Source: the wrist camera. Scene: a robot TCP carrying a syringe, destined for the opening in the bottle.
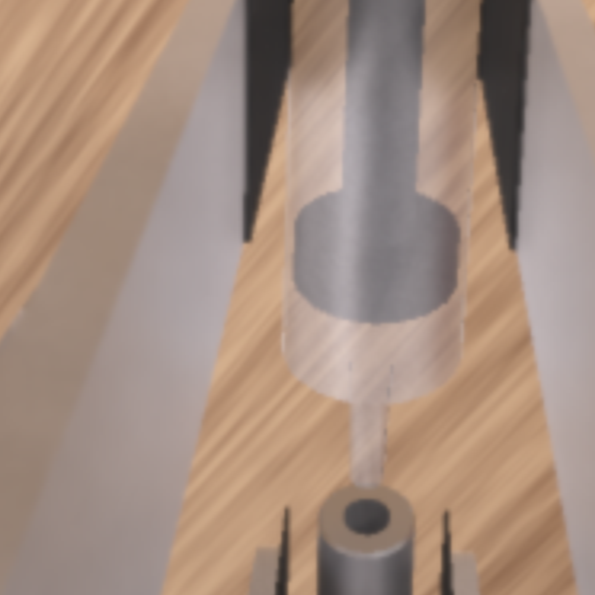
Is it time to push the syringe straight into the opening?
Yes. It's lined up and straight, so guide it straight in.
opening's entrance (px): [367, 516]
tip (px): [366, 476]
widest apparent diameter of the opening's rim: 48 px
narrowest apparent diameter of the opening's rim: 37 px
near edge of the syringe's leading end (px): [366, 488]
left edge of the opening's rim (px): [343, 515]
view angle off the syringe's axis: 49.3°
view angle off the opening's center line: 48.0°
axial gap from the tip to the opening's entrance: 5.9 mm
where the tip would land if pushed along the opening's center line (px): [365, 517]
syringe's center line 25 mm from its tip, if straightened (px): [373, 293]
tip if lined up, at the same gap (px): [368, 475]
